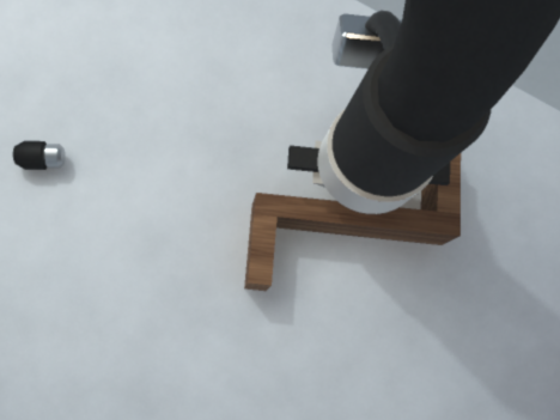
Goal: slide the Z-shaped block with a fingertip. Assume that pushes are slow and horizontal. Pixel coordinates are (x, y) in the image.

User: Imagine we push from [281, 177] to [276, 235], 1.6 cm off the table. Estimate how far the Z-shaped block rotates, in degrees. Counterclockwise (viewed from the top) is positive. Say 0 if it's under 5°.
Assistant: 20
